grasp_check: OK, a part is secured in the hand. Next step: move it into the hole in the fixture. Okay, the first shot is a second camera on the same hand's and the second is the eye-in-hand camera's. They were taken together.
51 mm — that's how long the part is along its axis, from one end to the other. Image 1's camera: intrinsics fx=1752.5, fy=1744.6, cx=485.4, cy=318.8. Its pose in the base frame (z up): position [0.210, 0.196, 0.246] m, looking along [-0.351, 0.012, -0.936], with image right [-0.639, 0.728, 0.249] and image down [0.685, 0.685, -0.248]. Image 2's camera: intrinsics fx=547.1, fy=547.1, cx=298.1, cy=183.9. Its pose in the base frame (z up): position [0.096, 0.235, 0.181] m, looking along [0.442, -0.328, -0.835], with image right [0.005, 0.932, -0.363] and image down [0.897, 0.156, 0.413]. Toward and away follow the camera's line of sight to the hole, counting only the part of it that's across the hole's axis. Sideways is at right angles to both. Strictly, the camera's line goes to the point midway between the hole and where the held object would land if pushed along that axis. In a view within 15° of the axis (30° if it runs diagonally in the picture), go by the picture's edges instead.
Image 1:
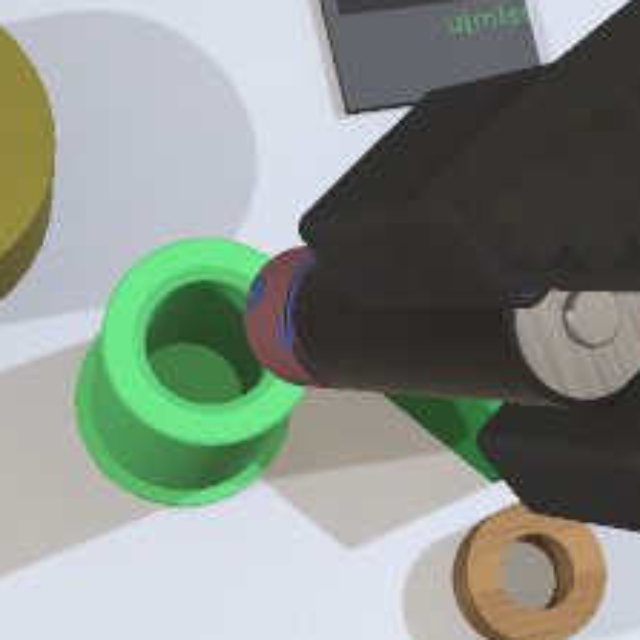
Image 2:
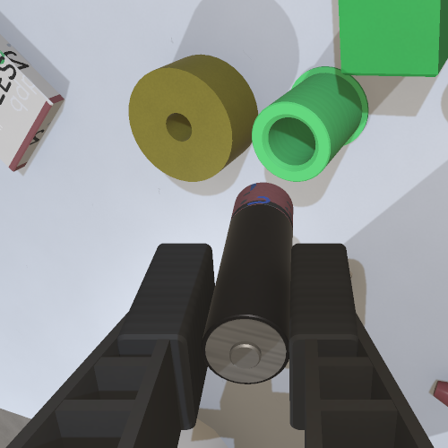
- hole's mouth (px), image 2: [289, 143]
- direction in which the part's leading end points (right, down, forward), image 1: [-0.51, 0.00, 0.86]
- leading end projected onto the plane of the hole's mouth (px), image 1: [259, 395]
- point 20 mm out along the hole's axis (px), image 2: [262, 168]
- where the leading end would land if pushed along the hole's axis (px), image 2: [317, 150]
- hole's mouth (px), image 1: [210, 339]
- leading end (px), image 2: [263, 208]
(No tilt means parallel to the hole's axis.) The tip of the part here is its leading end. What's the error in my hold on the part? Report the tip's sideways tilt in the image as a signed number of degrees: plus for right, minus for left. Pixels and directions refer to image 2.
-14.9°
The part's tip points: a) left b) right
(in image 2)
a
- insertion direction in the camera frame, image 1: [-0.25, 0.25, 0.94]
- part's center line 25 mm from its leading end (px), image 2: [256, 265]
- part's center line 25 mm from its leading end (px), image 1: [428, 315]
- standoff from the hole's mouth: 38.9 mm
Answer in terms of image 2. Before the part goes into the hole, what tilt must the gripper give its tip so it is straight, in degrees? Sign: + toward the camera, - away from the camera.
+15.5°
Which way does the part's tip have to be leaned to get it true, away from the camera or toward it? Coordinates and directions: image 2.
Toward
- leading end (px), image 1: [308, 316]
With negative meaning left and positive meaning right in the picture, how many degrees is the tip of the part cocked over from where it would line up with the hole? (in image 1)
-16.9°
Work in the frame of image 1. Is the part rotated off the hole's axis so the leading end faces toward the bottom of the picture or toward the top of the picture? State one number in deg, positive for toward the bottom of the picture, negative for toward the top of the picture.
-12.7
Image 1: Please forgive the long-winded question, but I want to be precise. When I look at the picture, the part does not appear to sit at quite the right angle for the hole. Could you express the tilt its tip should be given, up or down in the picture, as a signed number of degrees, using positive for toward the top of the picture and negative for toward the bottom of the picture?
-12.7°
